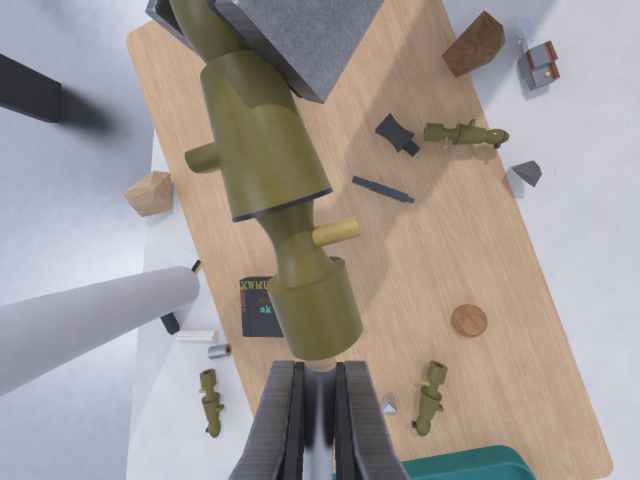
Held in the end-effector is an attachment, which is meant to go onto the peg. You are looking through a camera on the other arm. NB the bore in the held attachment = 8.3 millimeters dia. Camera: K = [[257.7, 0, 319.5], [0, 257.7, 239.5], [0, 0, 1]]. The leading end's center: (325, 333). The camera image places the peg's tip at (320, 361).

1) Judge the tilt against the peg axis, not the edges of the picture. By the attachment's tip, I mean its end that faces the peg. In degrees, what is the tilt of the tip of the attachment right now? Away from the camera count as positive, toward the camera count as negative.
+4°
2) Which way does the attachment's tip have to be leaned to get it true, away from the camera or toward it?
Toward
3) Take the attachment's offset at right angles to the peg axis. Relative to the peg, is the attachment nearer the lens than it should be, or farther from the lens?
Nearer
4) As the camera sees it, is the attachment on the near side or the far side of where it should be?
the near side
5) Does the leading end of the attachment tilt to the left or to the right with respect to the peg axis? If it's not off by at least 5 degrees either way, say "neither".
Right
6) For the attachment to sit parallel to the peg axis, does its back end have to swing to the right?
Yes
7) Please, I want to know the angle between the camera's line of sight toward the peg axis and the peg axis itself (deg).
55 degrees
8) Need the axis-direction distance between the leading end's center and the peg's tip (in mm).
7.6 mm
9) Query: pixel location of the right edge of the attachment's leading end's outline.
(363, 324)
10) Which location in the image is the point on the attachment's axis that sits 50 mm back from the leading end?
(251, 108)
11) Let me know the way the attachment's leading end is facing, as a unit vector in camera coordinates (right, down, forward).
[0.28, 0.93, 0.22]
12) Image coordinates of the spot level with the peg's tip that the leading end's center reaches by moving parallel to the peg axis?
(324, 363)
